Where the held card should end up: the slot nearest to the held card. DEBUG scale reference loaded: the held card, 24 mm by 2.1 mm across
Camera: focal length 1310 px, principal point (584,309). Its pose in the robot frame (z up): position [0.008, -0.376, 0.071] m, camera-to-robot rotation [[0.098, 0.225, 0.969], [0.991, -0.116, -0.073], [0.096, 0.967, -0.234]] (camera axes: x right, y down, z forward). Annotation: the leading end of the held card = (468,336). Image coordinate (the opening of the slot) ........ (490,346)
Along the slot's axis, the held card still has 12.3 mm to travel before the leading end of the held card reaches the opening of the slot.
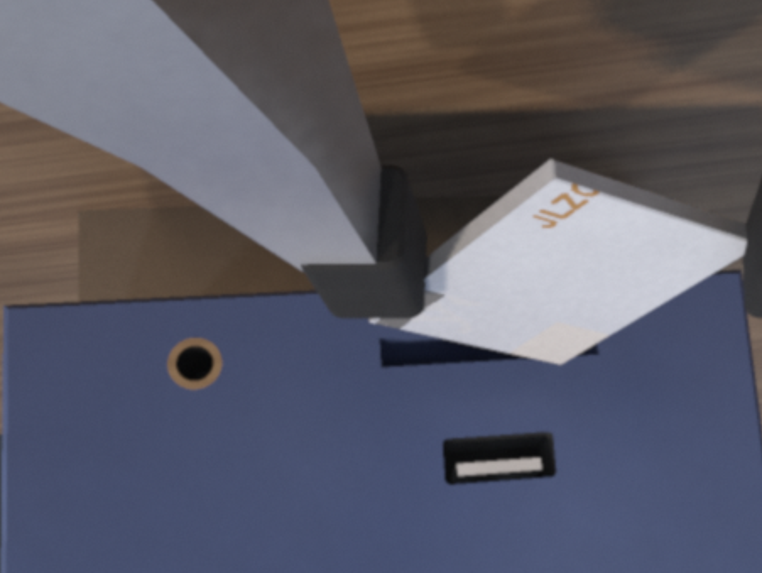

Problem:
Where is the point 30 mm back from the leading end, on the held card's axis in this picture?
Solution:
(647,213)
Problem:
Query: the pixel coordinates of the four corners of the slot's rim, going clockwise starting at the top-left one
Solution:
(379,338), (596,326), (599,354), (381,367)
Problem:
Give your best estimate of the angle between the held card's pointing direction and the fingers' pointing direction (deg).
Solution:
39°
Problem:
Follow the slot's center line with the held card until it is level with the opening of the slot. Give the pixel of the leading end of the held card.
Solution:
(459,360)
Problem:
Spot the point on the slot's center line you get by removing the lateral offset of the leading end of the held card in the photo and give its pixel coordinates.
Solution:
(502,321)
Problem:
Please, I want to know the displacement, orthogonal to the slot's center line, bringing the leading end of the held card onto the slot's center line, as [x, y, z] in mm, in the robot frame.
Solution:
[1.0, 3.6, -1.4]
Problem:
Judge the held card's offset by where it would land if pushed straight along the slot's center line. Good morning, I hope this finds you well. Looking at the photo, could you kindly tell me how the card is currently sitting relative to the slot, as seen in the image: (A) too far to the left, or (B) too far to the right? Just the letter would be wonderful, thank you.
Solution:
A
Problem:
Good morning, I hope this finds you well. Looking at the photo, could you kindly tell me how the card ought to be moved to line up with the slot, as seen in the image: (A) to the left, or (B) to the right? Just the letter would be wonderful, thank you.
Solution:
B
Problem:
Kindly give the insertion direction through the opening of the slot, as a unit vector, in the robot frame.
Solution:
[0.96, -0.27, 0.00]
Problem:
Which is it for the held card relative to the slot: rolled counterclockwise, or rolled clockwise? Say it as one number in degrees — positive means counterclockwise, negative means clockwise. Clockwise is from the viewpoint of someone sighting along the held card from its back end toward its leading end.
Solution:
-6
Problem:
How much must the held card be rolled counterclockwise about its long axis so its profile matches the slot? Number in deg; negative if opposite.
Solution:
6
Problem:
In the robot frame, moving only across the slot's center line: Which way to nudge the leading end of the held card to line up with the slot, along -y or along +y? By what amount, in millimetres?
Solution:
+y, 4 mm
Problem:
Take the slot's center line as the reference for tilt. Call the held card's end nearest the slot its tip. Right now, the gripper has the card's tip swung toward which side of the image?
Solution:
Left
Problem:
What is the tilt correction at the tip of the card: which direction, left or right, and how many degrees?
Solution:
Right, 28°
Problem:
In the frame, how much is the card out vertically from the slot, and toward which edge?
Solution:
2 mm, toward the bottom edge
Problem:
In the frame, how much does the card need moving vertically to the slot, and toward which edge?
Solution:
2 mm, toward the top edge
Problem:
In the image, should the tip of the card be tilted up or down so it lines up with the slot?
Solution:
up
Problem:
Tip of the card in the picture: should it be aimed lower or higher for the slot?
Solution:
higher
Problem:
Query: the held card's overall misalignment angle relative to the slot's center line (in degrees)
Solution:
30°
